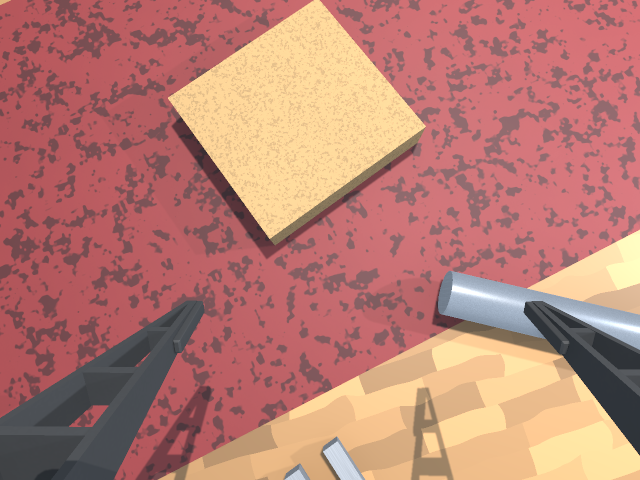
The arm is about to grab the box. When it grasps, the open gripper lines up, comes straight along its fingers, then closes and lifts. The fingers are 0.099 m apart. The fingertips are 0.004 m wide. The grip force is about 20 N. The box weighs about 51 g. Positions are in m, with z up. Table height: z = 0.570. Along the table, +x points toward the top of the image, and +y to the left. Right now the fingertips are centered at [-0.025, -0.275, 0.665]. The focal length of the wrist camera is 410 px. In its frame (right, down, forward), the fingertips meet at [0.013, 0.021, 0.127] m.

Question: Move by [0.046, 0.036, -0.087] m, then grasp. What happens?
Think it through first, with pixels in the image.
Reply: Open fingertips: [190, 221] and [373, 221]
Their height above the table: 0.009 m
Way in: clear.
The fingers overlap it by 0.015 m from their tips.
They meet a corner or a slope.
That's too steep for friction to hold.
Answer: It slips out as the fingers close.

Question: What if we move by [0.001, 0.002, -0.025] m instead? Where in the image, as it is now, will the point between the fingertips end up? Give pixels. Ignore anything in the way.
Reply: [350, 303]

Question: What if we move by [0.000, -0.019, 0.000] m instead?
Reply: [425, 306]

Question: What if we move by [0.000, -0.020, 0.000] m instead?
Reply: [427, 306]

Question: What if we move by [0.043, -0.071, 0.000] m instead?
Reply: [578, 173]
